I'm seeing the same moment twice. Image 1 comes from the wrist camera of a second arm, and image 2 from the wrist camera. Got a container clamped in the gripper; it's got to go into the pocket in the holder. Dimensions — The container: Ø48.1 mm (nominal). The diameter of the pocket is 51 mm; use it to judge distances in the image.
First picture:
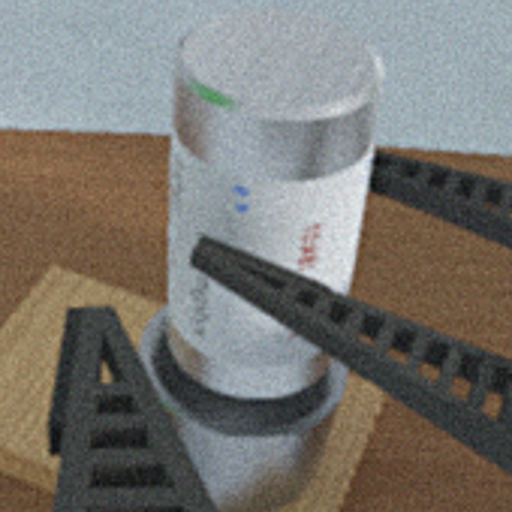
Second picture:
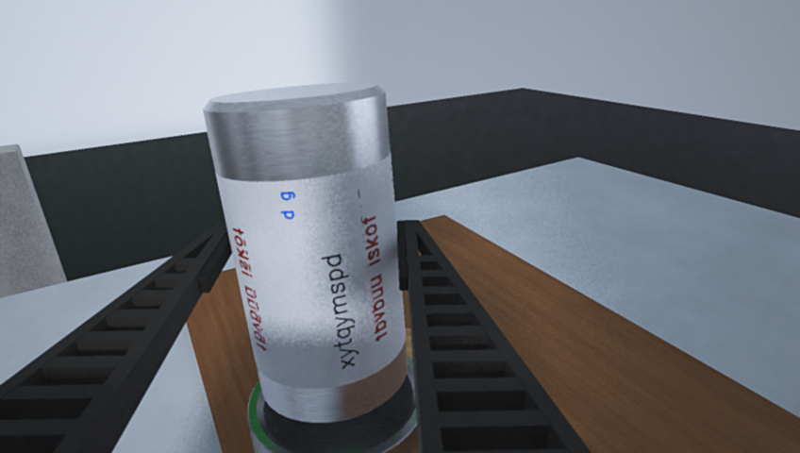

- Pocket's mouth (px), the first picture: (244, 356)
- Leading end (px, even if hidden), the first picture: (252, 338)
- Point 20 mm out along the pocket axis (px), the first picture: (254, 306)
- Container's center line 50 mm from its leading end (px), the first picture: (266, 198)
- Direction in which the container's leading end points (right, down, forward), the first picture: [-0.02, 0.71, 0.70]
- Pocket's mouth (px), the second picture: (338, 391)
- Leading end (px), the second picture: (336, 375)
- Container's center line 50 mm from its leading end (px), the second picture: (316, 235)
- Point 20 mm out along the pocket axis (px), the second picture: (333, 343)
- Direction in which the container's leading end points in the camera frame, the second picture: [0.07, 0.93, 0.35]
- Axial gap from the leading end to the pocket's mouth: 8.2 mm
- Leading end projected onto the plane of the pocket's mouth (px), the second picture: (338, 394)
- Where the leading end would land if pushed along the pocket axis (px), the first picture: (248, 358)
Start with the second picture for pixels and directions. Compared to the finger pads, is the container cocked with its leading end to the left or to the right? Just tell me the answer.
Right
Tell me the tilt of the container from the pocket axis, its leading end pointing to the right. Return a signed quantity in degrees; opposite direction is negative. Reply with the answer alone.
1.9
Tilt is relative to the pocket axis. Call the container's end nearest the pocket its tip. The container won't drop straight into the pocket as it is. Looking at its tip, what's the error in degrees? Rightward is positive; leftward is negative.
+1.9°
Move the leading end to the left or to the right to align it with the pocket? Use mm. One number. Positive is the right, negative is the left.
0.3
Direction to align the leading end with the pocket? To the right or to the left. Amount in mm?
Right, 0.3 mm
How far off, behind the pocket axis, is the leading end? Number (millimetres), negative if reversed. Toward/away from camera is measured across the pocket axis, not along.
-1.2
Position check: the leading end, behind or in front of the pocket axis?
In front
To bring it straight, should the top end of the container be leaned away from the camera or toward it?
Lean it 3.8 degrees toward the camera.
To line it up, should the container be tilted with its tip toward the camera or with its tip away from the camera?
Tilt it 3.8° with its tip away from the camera.
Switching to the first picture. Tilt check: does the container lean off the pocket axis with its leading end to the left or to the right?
Right
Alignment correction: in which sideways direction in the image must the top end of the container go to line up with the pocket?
Right
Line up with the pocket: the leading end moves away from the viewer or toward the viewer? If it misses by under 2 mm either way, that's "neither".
neither
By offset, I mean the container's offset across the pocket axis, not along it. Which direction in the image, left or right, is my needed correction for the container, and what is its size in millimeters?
Left, 1.2 mm
